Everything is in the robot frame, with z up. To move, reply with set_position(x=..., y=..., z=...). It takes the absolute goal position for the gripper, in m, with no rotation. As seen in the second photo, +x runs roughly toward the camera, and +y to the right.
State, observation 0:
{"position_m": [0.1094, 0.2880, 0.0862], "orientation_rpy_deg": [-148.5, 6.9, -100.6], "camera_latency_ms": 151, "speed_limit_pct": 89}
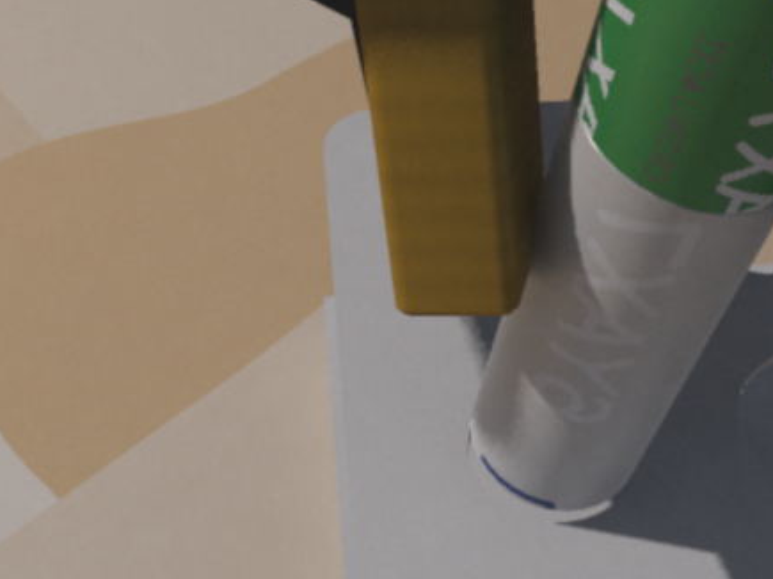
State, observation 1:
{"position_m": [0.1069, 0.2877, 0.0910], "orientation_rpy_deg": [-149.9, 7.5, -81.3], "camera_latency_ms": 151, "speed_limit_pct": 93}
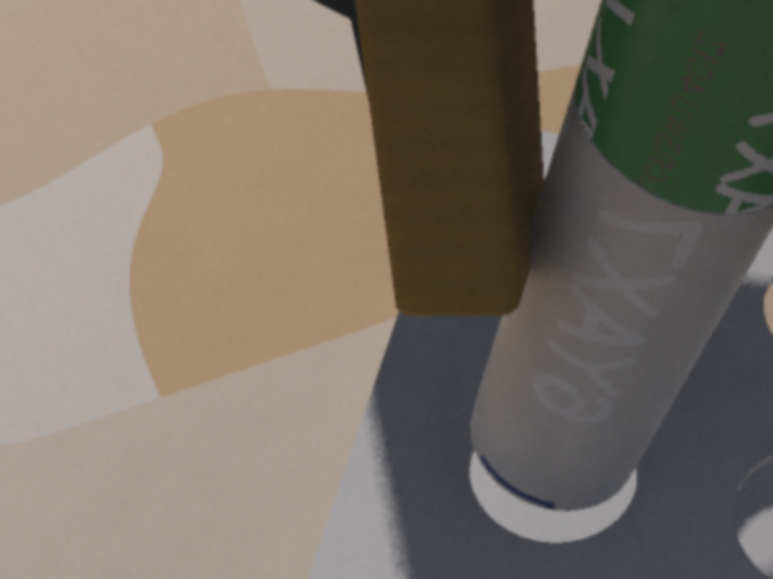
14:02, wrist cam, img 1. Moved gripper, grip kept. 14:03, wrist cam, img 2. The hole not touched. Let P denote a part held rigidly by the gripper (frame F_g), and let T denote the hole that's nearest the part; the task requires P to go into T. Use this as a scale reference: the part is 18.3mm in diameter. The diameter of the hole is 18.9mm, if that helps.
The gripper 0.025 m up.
set_position(x=0.1069, y=0.2877, z=0.1160)
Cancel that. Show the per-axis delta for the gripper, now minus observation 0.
[-0.0025, -0.0003, 0.0048]
